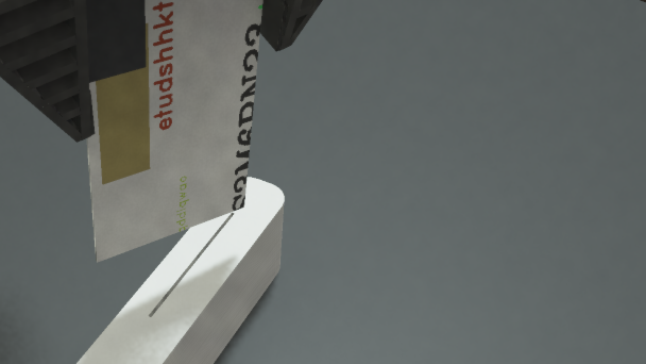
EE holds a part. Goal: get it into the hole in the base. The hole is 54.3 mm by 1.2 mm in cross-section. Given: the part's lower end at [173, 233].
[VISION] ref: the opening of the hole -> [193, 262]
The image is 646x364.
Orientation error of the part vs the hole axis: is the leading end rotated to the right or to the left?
left

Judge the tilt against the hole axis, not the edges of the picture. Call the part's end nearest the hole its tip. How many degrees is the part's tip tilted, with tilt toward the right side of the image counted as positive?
-4°

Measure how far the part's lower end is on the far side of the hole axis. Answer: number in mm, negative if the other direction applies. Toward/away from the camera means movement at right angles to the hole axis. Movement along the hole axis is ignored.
-4.7

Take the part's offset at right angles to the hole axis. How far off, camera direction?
4.7 mm too close to the camera.

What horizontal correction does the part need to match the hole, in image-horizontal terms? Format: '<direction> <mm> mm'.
right 6.1 mm

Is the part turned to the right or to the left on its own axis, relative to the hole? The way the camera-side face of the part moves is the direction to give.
left

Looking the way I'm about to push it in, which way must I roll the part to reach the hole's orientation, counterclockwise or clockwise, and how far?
Counterclockwise, 27°.

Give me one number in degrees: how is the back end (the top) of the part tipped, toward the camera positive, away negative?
-5°

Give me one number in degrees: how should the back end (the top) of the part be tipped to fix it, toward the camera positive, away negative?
+5°
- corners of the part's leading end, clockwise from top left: [100, 259], [239, 207], [240, 209], [101, 261]
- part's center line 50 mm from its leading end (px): [174, 94]
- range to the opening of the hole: 27.4 cm
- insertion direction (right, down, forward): [0.04, 0.65, 0.76]
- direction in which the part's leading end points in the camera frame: [-0.02, 0.72, 0.70]
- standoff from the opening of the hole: 19.2 mm
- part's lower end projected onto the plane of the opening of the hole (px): [176, 273]
